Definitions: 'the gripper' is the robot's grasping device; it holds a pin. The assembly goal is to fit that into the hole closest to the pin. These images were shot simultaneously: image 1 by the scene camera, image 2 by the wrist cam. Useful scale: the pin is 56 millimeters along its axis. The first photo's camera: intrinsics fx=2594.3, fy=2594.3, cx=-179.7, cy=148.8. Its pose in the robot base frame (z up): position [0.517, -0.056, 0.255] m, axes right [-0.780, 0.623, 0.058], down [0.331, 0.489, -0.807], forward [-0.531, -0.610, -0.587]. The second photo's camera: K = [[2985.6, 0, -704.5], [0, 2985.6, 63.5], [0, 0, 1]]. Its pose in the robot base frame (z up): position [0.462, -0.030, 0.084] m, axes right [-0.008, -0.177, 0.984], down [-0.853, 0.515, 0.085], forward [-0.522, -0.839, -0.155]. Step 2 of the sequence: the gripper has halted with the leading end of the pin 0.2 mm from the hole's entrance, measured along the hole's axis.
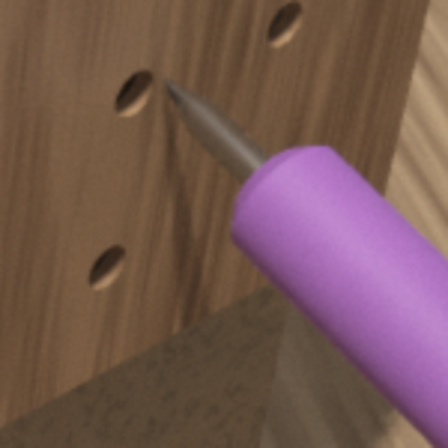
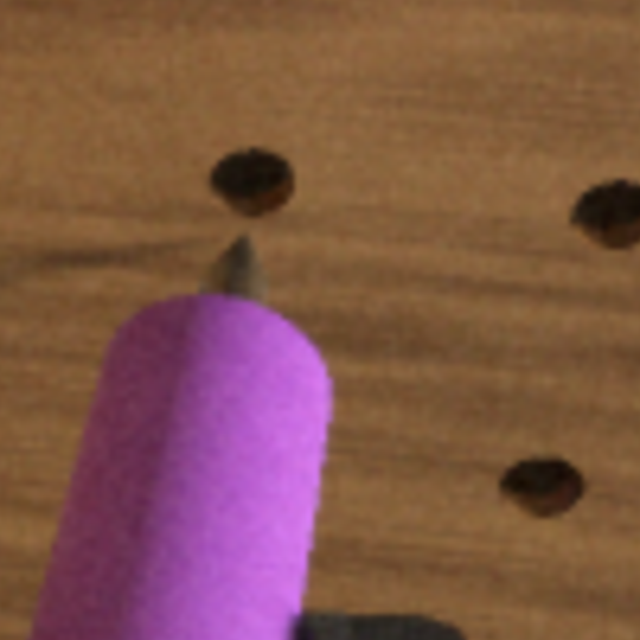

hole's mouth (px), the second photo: (251, 183)
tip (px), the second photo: (245, 236)
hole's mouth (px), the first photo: (134, 93)
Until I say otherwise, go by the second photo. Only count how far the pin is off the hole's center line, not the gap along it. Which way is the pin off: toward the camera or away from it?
Away from the camera, 3.7 mm.
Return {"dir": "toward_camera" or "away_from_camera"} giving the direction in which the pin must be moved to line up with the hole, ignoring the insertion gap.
{"dir": "toward_camera"}
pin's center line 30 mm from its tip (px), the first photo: (375, 288)
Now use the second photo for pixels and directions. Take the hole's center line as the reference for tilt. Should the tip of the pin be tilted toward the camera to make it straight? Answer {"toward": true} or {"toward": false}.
{"toward": true}
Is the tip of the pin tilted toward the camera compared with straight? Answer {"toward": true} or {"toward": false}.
{"toward": false}
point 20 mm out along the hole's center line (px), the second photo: (283, 382)
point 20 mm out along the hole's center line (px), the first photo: (289, 196)
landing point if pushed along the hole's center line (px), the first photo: (162, 79)
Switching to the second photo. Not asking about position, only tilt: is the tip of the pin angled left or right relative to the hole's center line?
right
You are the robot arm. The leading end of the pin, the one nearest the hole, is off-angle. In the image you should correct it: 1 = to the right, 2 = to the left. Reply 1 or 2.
2
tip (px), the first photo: (164, 80)
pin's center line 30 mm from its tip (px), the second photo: (187, 516)
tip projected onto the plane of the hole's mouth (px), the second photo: (245, 234)
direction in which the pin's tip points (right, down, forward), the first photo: [-0.57, -0.65, 0.50]
